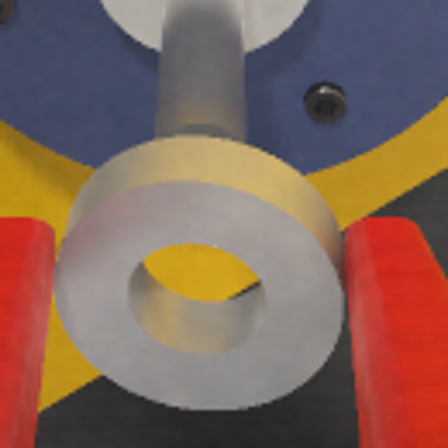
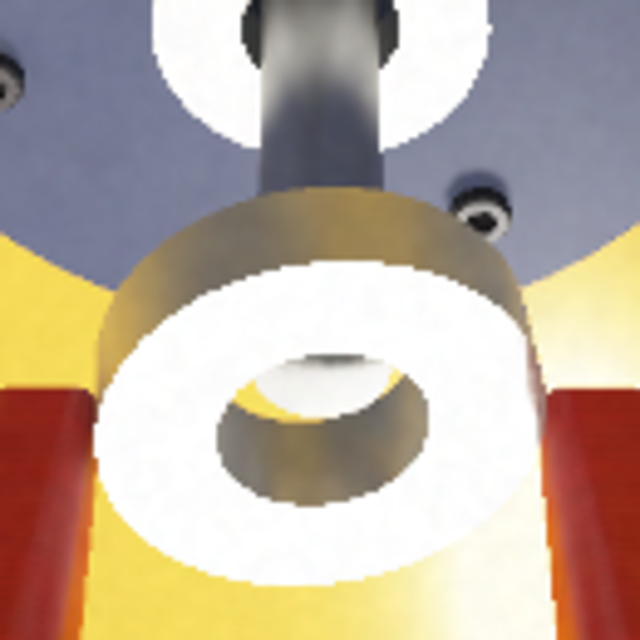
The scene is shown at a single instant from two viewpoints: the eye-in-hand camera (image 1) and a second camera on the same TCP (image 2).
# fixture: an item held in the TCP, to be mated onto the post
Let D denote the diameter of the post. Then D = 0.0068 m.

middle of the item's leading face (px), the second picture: (312, 347)
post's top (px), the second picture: (320, 367)
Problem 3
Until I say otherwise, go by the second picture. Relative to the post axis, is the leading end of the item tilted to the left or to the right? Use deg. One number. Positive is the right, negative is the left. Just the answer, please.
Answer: -6
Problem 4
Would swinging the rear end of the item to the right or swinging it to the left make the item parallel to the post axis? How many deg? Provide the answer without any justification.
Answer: 6° left
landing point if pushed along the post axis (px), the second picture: (312, 293)
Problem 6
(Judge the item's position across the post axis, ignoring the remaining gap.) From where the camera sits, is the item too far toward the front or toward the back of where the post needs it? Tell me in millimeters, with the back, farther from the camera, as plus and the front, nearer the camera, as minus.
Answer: -4.8 mm
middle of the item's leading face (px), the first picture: (205, 248)
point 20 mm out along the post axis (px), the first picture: (194, 393)
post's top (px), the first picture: (199, 162)
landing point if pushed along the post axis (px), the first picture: (205, 215)
